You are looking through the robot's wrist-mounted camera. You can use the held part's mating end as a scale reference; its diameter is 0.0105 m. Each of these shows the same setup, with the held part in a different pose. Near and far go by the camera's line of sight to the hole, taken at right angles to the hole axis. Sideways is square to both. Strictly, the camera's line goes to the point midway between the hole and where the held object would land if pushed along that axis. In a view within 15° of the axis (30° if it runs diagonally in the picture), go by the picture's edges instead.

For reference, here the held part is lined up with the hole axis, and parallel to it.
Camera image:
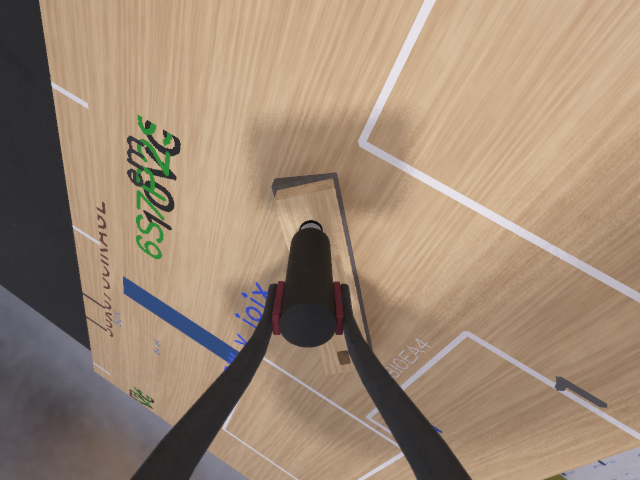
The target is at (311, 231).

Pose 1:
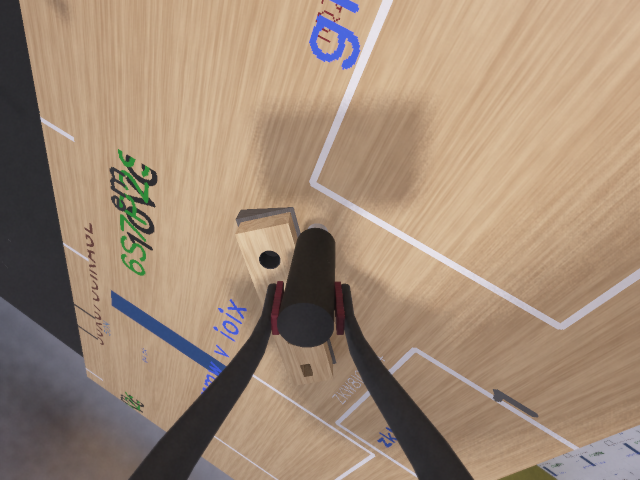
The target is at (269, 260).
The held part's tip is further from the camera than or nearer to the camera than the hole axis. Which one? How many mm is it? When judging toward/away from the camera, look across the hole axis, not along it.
Nearer, 25.9 mm

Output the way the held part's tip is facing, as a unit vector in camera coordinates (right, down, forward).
[0.05, -0.46, 0.89]

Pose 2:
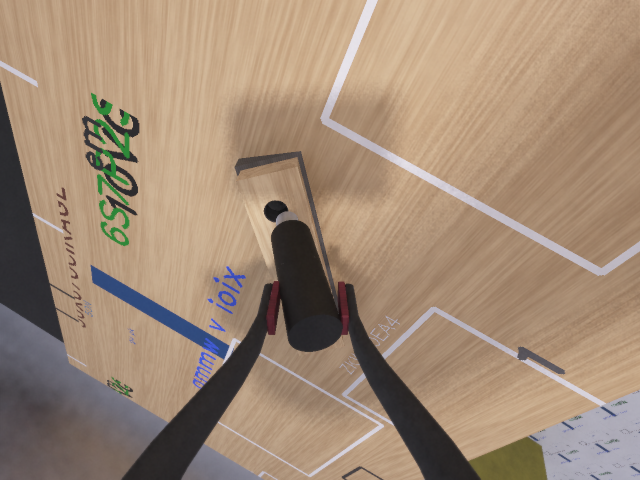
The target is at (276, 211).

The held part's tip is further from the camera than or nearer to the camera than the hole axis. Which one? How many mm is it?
Further, 1.3 mm

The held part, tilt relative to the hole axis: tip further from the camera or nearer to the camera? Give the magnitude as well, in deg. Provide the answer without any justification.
Nearer, 6 deg

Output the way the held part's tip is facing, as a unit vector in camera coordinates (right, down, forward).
[-0.21, -0.59, 0.78]

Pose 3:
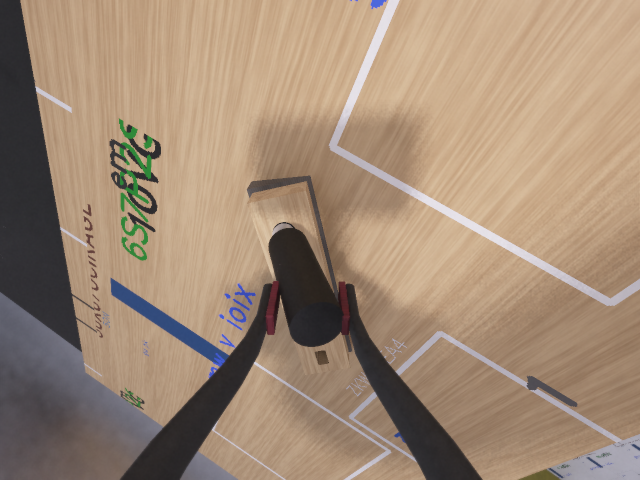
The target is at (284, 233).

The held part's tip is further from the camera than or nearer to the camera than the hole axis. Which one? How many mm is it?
Nearer, 2.6 mm

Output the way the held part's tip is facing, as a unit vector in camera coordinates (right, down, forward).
[-0.25, -0.45, 0.86]

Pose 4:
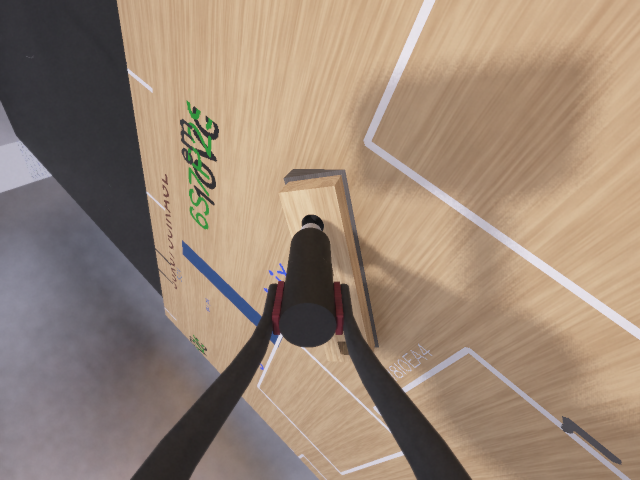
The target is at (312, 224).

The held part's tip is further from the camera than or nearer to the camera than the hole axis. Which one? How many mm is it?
Nearer, 0.8 mm

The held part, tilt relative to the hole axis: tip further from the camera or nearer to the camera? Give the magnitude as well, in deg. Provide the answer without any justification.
Further, 11 deg

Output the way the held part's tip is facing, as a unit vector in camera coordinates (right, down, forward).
[0.00, -0.46, 0.89]

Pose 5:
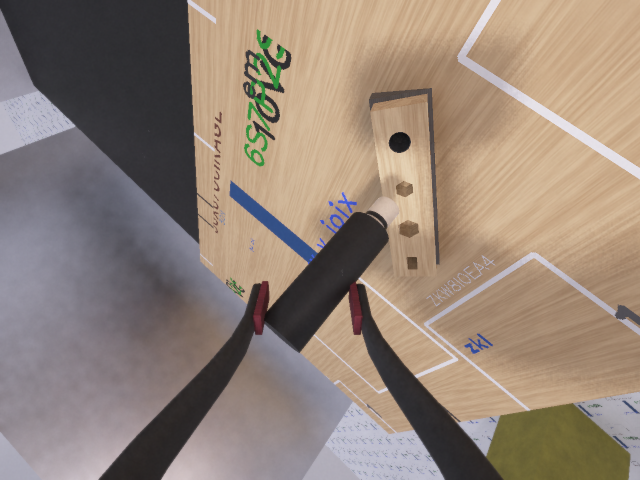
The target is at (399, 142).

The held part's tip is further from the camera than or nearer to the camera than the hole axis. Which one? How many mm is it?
Further, 2.1 mm

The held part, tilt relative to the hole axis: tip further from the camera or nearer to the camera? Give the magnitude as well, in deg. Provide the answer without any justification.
Nearer, 23 deg

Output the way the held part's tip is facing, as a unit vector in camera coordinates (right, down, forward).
[0.63, -0.70, 0.33]

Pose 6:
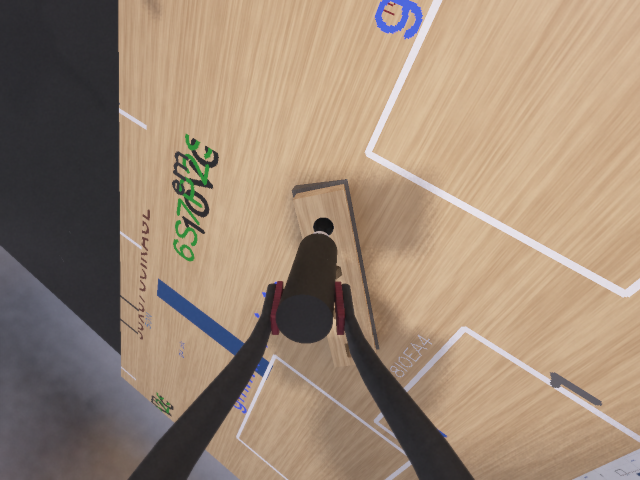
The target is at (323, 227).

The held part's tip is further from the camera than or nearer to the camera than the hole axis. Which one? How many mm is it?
Nearer, 2.3 mm

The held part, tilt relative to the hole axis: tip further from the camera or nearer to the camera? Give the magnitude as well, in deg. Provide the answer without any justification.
0 deg

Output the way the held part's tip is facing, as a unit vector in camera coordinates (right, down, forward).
[0.08, -0.37, 0.93]

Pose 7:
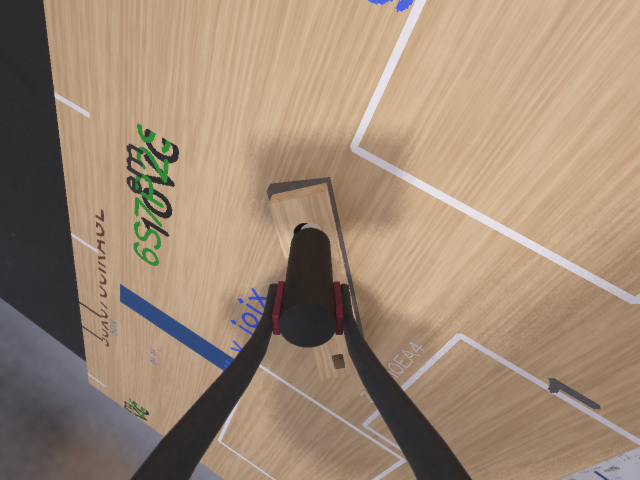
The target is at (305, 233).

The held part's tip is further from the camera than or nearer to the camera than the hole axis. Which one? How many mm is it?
Nearer, 2.8 mm

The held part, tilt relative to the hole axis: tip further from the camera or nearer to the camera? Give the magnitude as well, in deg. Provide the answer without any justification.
Nearer, 2 deg

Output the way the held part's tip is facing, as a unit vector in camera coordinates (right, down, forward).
[0.00, -0.46, 0.89]
